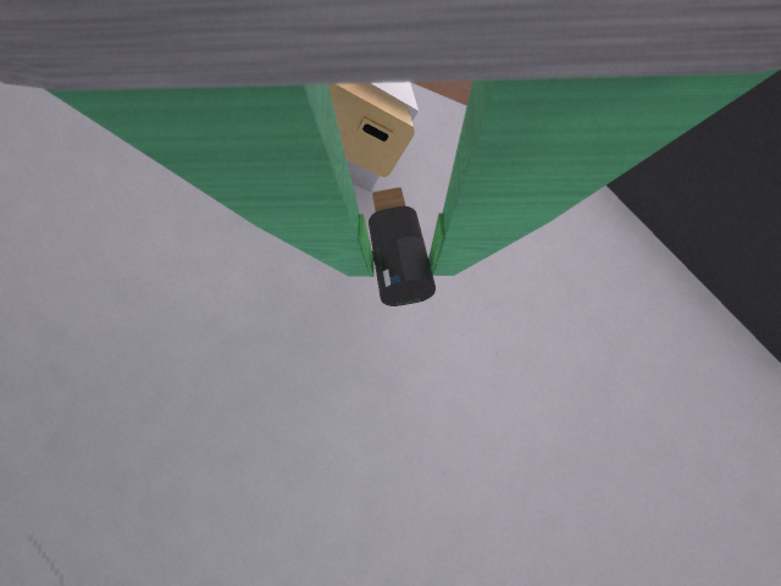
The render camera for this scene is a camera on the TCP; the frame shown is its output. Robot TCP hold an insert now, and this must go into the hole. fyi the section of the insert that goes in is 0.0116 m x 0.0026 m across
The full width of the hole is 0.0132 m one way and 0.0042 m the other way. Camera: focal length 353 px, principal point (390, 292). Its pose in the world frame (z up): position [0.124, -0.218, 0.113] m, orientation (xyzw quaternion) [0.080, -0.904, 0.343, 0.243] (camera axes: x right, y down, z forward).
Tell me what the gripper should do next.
Tilt the insert's rear end 3° left and 8° to the near side, pivoting on its tip. Roll it 37° clockwise, as seen from its rear end. Shift the insert 0.18 cm left and 0.24 cm to the far side. Then slide it straight in.

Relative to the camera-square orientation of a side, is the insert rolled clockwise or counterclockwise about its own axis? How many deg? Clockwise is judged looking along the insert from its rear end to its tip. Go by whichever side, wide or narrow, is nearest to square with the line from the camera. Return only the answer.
clockwise, 2°

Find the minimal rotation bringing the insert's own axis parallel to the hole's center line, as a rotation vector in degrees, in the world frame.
[5, 0, -7]

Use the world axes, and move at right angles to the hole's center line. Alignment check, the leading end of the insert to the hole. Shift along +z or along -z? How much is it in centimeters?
-z, 0.30 cm

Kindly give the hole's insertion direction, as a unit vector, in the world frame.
[0.07, -1.00, 0.00]

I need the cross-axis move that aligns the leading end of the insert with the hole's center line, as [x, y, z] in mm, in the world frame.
[0.1, 0.0, -3.0]

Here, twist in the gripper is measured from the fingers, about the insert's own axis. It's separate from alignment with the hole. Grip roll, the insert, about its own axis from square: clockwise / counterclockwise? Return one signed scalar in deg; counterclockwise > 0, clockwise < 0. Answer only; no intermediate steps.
4

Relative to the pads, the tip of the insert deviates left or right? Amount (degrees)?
left, 9°

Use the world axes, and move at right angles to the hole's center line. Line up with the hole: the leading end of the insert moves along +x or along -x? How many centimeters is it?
+x, 0.01 cm
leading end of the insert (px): (386, 191)
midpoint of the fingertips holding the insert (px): (401, 268)
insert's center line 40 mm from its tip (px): (404, 276)
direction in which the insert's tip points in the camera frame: [-0.15, -0.84, 0.52]
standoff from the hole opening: 5.25 cm
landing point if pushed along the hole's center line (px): (378, 127)
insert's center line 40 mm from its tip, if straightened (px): (396, 266)
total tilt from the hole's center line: 8°
